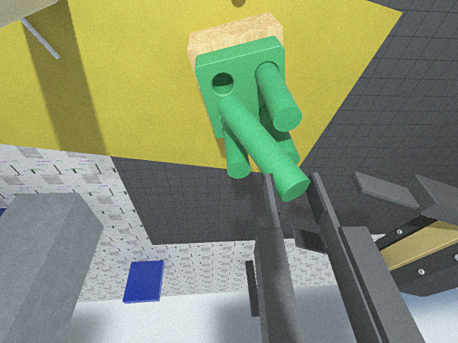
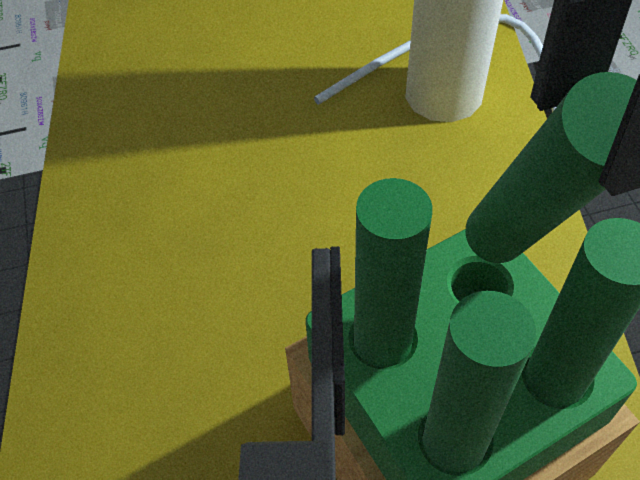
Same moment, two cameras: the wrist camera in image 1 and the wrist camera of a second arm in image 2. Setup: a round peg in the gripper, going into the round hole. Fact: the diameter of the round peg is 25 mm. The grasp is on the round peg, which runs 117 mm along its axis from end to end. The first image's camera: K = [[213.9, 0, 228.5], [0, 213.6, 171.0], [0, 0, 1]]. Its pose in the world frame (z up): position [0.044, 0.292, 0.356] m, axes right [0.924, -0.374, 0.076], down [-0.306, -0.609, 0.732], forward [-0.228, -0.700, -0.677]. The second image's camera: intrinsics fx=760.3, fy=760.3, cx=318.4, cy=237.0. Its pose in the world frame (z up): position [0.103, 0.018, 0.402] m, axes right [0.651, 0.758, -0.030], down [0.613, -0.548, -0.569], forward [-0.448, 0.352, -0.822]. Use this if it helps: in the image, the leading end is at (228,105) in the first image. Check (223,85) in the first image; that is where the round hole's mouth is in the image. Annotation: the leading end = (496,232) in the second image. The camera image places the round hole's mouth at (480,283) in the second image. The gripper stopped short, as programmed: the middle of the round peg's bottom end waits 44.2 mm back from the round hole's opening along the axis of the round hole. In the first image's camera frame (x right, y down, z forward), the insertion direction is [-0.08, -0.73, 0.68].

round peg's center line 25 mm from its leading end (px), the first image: (239,119)
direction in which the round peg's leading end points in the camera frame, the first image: [-0.43, -0.71, 0.56]
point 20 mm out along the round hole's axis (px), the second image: (487,258)
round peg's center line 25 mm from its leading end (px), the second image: (513,215)
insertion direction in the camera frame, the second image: [0.03, 0.57, 0.82]
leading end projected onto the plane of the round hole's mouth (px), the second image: (480,289)
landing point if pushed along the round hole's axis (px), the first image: (225,86)
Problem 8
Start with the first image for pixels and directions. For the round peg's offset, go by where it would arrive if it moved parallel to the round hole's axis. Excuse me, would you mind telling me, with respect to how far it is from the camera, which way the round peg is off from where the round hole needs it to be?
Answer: Too far from the camera
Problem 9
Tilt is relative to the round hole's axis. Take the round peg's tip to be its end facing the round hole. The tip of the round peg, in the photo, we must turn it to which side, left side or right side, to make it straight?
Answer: right
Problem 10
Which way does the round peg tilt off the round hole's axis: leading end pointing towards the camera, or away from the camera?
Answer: towards
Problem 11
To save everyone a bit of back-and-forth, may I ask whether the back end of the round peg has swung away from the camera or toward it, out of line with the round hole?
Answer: Away
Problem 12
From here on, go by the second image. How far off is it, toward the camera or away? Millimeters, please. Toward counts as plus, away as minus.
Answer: +3.2 mm
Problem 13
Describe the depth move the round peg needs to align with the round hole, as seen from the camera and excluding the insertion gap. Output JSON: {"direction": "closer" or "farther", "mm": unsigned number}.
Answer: {"direction": "farther", "mm": 3.2}
